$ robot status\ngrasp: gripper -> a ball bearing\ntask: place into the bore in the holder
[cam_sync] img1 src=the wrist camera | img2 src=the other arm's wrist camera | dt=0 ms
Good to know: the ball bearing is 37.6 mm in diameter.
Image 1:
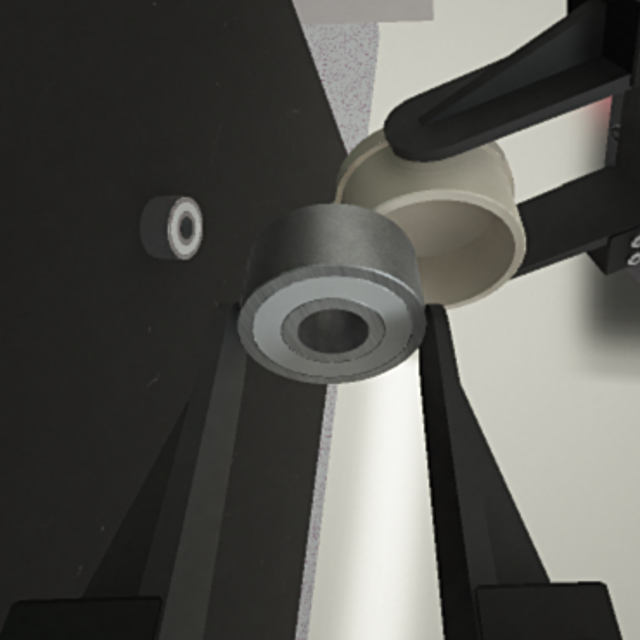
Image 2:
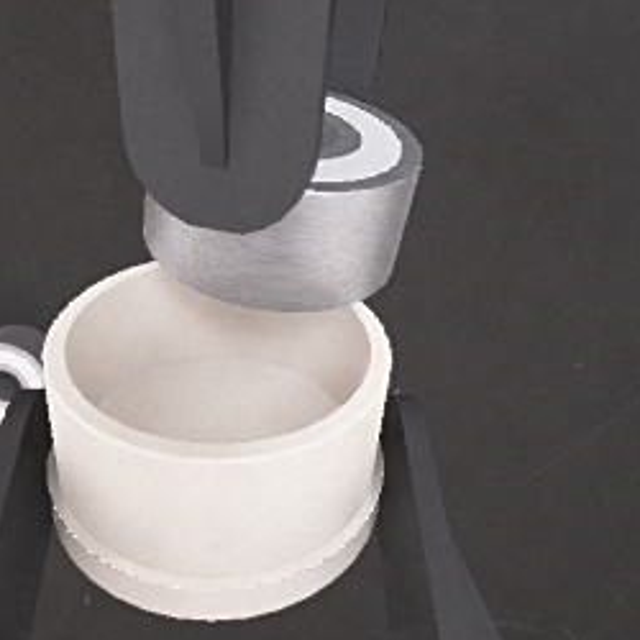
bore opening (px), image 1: (432, 260)
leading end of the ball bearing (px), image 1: (333, 270)
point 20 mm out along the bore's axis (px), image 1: (443, 334)
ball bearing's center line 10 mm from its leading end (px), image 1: (333, 303)
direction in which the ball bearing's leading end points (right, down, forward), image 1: [-0.07, -0.66, 0.74]
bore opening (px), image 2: (220, 336)
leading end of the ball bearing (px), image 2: (270, 236)
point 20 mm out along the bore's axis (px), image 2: (222, 190)
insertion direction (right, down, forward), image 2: [-0.05, 0.85, 0.52]
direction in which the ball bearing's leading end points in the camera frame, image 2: [-0.14, 0.82, 0.56]
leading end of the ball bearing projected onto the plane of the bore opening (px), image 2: (269, 254)
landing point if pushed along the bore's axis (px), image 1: (334, 259)

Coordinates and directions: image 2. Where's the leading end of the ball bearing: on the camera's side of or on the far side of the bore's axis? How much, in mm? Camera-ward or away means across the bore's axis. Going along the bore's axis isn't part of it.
21.8 mm to the far side

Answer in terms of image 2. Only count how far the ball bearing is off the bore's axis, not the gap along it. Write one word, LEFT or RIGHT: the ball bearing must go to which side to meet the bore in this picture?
LEFT

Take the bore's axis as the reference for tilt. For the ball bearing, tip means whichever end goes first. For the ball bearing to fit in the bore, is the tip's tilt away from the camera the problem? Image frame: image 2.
Yes

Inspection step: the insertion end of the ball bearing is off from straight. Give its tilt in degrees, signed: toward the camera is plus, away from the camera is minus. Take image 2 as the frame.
-3°

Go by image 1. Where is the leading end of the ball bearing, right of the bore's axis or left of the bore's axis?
left

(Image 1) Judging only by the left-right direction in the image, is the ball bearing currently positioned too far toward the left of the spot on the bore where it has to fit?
Yes
